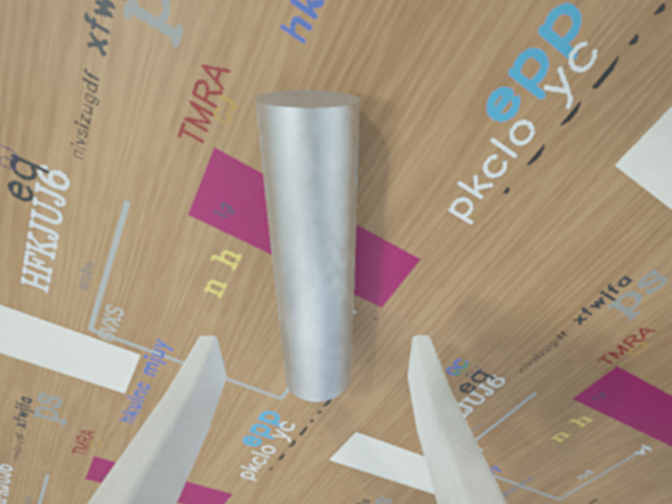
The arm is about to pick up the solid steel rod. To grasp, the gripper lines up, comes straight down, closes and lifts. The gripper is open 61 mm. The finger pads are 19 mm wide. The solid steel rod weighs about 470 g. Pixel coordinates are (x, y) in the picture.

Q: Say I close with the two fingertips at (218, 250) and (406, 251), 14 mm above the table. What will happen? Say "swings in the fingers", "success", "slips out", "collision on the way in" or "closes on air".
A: success
